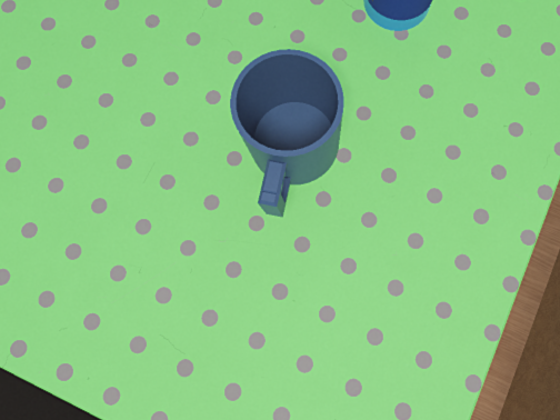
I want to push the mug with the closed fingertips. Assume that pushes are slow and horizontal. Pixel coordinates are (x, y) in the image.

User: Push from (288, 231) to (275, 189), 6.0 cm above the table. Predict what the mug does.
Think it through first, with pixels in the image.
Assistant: In the image, it goes mostly up.
The center of mass is at (290, 135). Projected to the push's height, it's at (287, 121).
The push's line passes left of the center of mass.
Pushing up, left of the center of mass, turns it clockwise.
Answer: It slides, and turns clockwise by about 10° (seen from above).
